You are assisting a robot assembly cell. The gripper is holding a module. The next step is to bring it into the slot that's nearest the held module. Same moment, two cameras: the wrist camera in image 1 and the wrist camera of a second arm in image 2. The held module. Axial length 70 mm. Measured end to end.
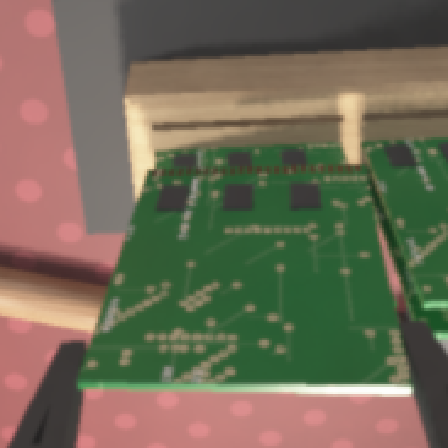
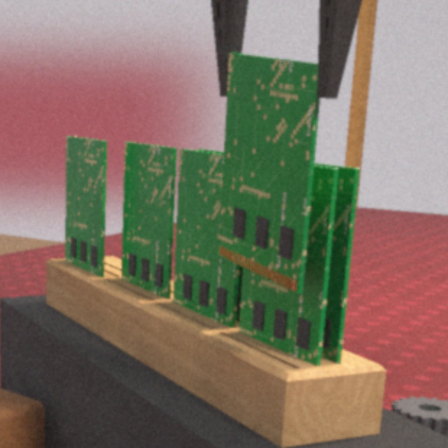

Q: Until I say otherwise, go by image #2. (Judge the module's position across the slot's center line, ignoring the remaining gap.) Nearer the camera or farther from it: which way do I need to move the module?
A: Farther from it.

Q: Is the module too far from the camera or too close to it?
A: Too close to the camera, by 1.1 mm.

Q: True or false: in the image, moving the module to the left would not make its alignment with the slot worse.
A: False

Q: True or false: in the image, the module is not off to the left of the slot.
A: False

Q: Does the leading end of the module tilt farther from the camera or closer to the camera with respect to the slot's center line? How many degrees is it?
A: farther, 6.3 deg
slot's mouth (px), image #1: [247, 122]
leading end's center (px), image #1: [254, 169]
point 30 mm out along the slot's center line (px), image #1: [255, 183]
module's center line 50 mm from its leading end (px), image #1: [245, 305]
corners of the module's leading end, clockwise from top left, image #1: [149, 168], [361, 163], [361, 169], [150, 174]
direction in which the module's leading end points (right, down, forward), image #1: [0.10, -0.43, 0.90]
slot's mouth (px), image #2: [257, 349]
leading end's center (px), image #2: [257, 273]
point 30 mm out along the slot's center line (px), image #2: [263, 263]
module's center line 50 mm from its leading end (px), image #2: [268, 122]
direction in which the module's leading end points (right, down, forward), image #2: [-0.01, 0.92, 0.39]
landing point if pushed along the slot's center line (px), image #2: [252, 349]
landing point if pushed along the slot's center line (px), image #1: [247, 116]

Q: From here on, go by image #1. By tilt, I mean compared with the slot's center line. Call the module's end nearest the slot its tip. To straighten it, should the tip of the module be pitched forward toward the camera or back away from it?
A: The tip should be pitched forward toward the camera.

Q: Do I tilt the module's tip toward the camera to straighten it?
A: Yes.
